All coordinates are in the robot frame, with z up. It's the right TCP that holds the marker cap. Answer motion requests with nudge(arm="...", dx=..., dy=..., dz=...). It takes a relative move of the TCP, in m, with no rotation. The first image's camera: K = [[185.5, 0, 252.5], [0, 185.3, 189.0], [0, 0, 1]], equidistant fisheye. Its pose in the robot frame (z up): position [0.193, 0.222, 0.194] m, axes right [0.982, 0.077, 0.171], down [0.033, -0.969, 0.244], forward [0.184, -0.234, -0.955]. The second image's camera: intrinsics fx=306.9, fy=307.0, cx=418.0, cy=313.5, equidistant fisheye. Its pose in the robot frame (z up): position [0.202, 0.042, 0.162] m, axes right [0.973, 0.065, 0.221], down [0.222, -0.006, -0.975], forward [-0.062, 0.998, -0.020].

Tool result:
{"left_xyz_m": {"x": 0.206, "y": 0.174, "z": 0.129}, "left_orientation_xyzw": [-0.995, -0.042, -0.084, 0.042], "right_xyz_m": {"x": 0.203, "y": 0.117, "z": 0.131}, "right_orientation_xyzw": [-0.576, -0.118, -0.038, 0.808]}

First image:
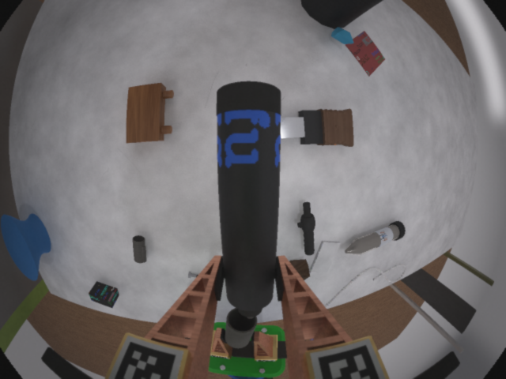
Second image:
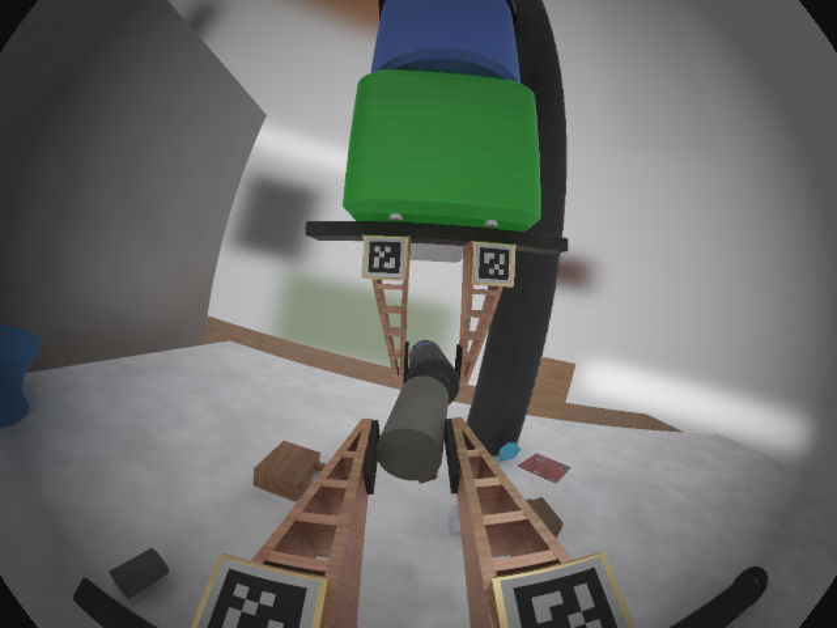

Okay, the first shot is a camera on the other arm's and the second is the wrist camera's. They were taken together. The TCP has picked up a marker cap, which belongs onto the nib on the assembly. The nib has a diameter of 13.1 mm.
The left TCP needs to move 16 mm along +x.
nudge(arm="left", dx=0.016, dy=0.000, dz=0.000)
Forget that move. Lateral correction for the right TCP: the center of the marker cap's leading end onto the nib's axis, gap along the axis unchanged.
nudge(arm="right", dx=0.004, dy=0.000, dz=0.001)
